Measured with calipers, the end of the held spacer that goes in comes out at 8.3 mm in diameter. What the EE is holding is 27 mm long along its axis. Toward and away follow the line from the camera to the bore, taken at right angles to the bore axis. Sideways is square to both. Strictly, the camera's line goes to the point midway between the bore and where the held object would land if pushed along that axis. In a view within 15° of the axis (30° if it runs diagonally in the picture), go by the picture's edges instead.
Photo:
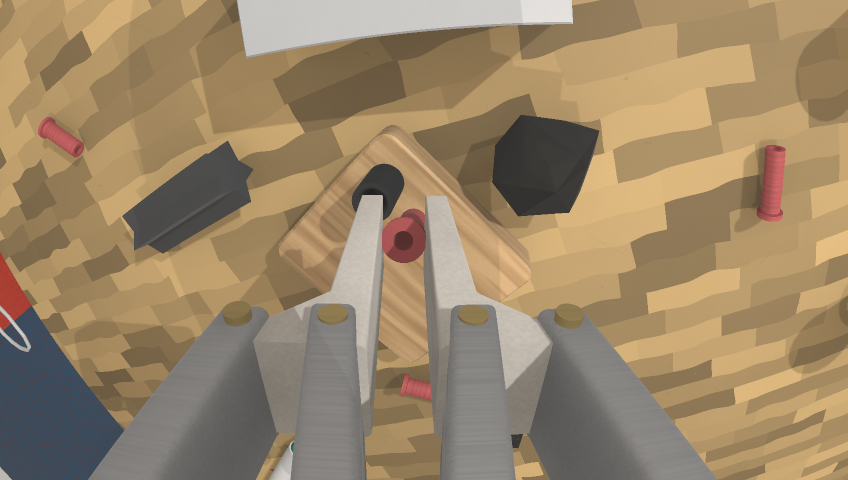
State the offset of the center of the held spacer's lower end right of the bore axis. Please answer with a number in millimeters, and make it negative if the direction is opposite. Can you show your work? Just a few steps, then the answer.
Tip at (413, 222), bore at (372, 202)
Gap along the axis ≈ 2.6 mm
Pushed straight in, it lands at (415, 218)
Its miss has a component of 45.2 px right
Scale that way ≈ 3.28 px/mm
Offset = 45.2 / 3.28 = 13.8 mm
Final answer: 13.8

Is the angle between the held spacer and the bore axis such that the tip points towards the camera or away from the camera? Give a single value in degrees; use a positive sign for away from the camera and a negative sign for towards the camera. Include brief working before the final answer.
If it were straight, the held spacer would be seen about 27° from end-on
It's seen about 11° from end-on
Its tail end leans 27 - 11 = 16° towards the camera, so its tip points away from the camera
Final answer: 16
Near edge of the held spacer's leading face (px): (420, 210)
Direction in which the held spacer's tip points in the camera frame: [0.07, -0.20, 0.98]
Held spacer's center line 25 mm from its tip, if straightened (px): (397, 264)
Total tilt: 17°
